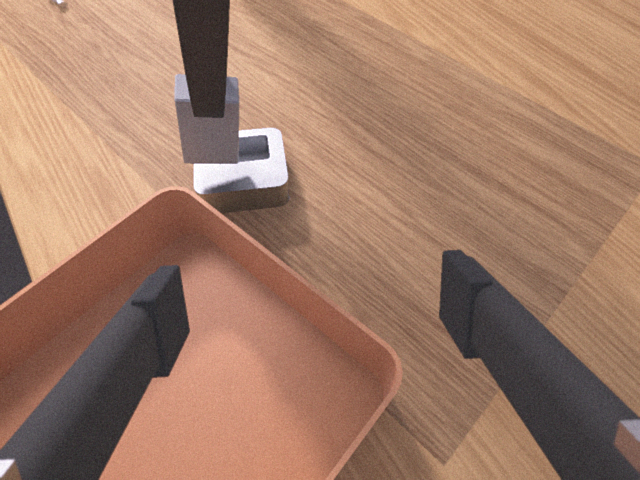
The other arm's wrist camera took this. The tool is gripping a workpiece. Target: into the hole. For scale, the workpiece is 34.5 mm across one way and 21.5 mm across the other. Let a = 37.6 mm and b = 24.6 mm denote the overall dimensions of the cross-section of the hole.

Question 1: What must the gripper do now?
Swing the workpiece's upper end 8° left and 4° to the far side, pivoting on its tip. Shift the workpiece 21.1 mm right and 12.4 mm to the far side. Then slide it straight in.
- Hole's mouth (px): (242, 149)
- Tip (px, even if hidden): (211, 152)
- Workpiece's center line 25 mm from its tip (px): (209, 124)
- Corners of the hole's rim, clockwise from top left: (215, 139), (267, 134), (270, 159), (216, 164)
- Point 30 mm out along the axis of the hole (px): (236, 116)
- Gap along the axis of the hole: 15.1 mm
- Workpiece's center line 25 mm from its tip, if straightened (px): (202, 123)
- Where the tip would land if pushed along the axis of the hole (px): (215, 167)
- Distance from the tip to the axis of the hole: 24.4 mm
